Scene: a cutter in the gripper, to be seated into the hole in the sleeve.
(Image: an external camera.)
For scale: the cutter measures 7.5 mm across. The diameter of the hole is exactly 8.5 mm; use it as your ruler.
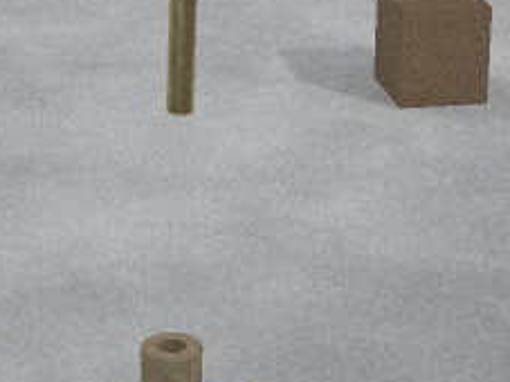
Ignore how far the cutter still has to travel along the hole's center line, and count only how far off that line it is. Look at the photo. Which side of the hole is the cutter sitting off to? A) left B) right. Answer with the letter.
B
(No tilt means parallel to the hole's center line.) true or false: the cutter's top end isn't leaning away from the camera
false
